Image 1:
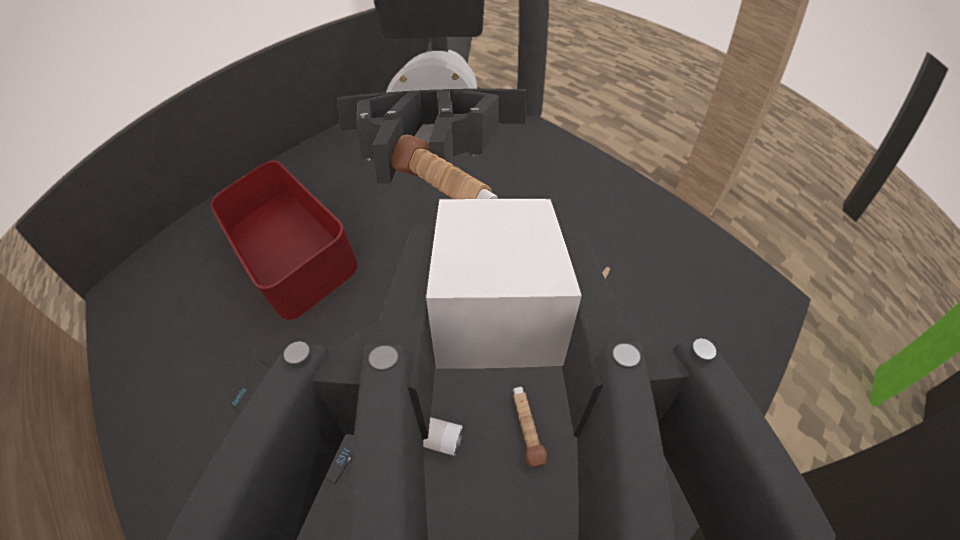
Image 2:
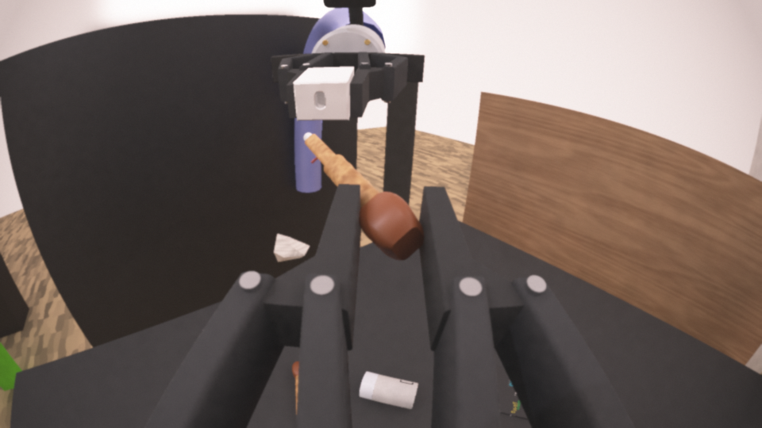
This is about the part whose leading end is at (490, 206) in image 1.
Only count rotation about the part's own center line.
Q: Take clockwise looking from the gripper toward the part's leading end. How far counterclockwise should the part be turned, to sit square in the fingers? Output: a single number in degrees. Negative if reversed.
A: -30
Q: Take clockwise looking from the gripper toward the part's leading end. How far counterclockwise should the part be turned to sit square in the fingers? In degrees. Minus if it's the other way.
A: -30
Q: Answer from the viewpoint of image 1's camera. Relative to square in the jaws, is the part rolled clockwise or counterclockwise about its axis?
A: Clockwise
